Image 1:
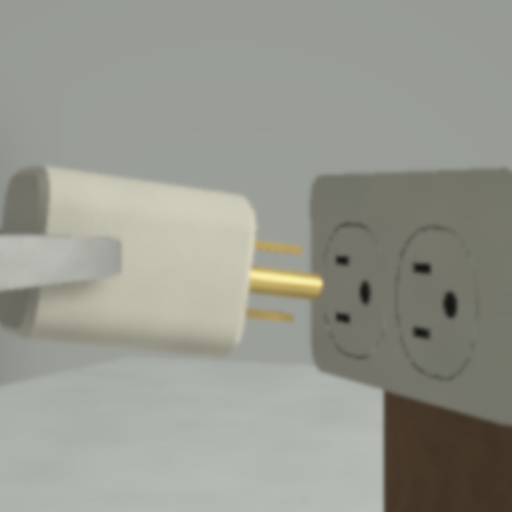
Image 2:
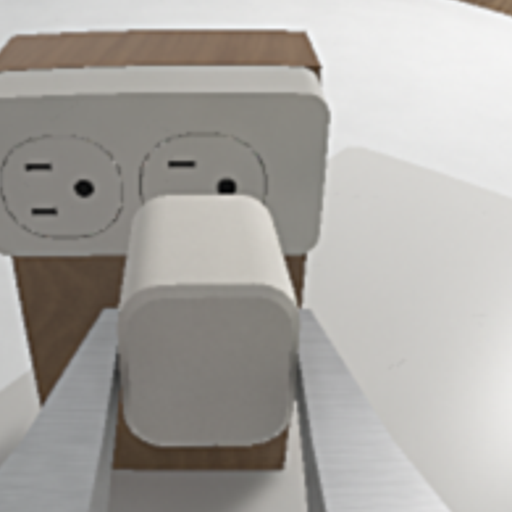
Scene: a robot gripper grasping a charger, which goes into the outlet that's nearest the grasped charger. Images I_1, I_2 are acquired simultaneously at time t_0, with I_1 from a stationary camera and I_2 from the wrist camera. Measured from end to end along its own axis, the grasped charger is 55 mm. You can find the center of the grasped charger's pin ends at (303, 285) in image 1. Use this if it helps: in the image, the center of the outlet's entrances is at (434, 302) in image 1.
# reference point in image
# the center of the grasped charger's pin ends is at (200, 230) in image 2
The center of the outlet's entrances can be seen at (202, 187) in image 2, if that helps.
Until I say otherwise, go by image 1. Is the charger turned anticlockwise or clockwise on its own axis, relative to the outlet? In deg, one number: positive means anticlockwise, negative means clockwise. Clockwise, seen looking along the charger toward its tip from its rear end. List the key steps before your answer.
Across its tip, its midline runs from (298, 323) to (308, 247)
Matched to the outlet, that would run from (298, 323) to (308, 247)
So it's rolled about 0°
Answer: 0
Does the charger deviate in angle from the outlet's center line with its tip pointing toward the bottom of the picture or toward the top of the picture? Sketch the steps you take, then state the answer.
Tip at (303, 285)
30 mm back along its center line: (152, 266)
If it were straight, that would be at (149, 292)
The difference has a component of 25.2 px toward the top of the picture
At about 5.69 px/mm, that's 25.2 / 5.69 = 4.4 mm
Its rear end leans asin(4.4 / 30) = 8° that way, so its tip points toward the bottom of the picture
Answer: Down
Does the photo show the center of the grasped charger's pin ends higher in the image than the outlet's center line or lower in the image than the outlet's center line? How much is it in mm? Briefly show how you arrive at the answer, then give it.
Tip at (303, 285), outlet at (434, 302)
Gap along the axis ≈ 27.6 mm
Pushed straight in, it lands at (433, 279)
Its miss has a component of 23.3 px toward the top of the picture
Scale that way ≈ 5.21 px/mm
Offset = 23.3 / 5.21 = 4.5 mm
Answer: 4.5 mm higher
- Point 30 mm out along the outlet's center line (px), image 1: (292, 310)
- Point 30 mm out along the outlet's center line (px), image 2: (202, 254)
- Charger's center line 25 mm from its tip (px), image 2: (203, 283)
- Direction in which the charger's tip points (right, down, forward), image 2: [-0.03, -0.49, 0.87]
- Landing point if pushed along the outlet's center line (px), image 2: (201, 171)
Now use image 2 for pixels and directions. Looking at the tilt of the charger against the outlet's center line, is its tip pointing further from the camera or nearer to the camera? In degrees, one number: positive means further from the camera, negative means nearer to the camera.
9
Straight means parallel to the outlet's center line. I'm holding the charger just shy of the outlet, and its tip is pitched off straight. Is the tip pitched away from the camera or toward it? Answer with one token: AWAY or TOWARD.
AWAY
